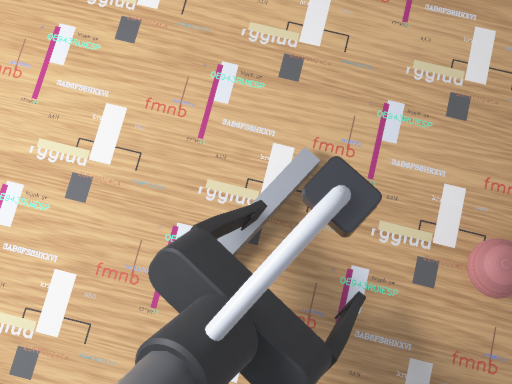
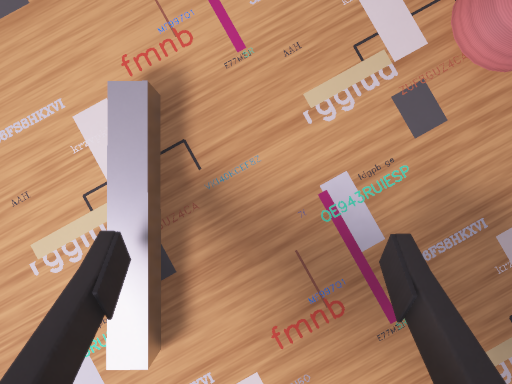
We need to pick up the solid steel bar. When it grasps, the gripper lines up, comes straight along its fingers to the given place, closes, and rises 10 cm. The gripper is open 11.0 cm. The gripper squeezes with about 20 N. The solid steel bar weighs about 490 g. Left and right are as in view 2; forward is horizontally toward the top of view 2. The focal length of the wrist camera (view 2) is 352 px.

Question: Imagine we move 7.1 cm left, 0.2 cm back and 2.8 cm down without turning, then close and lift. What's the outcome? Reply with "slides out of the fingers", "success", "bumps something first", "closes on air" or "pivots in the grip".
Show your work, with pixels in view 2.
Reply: Open fingertips: [7, 242] and [224, 244]
Their height above the table: 1.3 cm
Way in: clear.
The fingers overlap it by 2.3 cm from their tips.
Width at the pads: 2.0 cm
Once gripped, the pads press on it head-on.
Weight: about 490 g
Center of mass: [135, 222]
The pads can hold that.
Answer: success

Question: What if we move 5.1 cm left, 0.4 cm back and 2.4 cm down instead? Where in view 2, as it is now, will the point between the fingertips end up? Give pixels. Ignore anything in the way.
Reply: [152, 248]

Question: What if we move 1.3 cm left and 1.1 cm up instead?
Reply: [223, 250]
